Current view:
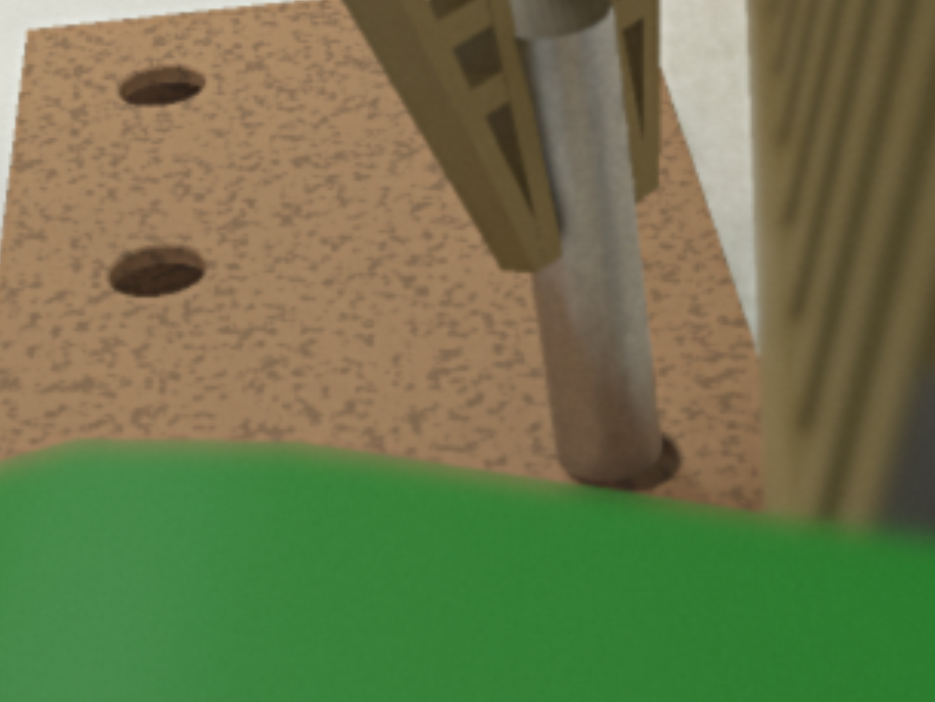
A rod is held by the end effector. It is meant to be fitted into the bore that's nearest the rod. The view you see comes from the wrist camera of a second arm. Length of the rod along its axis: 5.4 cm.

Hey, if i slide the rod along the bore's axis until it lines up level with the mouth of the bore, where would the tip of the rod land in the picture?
(609, 453)
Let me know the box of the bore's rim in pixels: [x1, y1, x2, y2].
[567, 426, 680, 491]
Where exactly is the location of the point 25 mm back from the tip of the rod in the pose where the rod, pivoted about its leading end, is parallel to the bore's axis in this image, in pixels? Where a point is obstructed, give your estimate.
(599, 256)
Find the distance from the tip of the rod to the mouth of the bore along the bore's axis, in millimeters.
0.5
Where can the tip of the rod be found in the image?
(609, 449)
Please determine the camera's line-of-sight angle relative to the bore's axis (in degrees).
55
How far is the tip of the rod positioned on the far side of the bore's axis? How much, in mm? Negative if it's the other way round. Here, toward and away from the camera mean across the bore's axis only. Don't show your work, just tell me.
1.1
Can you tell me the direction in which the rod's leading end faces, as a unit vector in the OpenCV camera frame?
[0.14, 0.79, 0.60]
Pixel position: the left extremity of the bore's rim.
(567, 461)
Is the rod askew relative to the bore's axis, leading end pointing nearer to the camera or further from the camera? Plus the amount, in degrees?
1 deg further
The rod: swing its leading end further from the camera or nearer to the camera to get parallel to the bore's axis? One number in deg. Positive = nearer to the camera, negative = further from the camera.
1
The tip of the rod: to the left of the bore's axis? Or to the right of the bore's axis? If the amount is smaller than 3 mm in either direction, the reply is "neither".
neither
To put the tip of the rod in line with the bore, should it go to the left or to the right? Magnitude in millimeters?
1.6 mm right
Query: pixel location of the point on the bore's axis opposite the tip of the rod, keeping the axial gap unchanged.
(623, 454)
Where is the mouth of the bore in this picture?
(623, 458)
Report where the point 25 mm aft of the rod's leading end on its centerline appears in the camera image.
(584, 259)
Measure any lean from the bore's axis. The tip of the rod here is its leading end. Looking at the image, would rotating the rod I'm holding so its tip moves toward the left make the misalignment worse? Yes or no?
No
